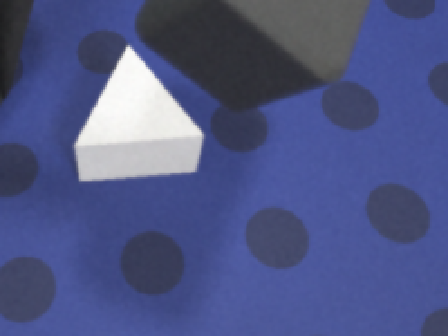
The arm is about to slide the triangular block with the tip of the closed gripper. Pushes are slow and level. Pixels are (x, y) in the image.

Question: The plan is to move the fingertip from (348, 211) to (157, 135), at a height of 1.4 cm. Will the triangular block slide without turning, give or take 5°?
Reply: Yes
